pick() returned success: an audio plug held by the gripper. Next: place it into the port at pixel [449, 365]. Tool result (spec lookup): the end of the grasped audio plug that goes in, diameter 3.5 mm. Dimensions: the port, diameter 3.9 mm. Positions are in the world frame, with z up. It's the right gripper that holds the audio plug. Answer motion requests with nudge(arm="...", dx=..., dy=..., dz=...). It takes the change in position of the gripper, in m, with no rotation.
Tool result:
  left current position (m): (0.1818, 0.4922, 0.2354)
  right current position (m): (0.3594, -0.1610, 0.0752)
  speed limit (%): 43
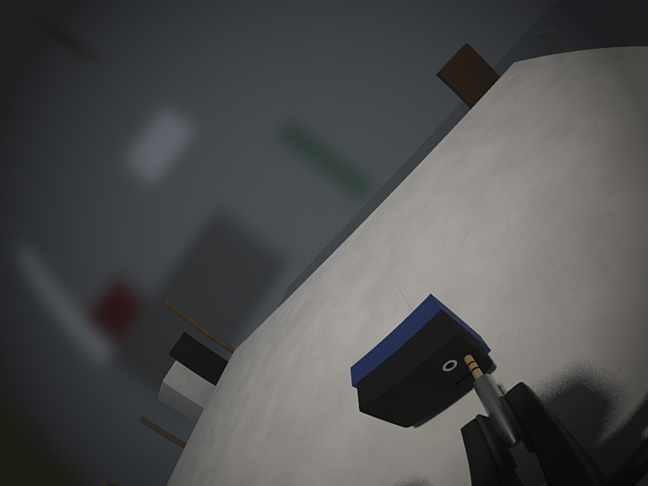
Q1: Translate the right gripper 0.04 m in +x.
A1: nudge(arm="right", dx=0.0400, dy=0.0000, dz=0.0000)
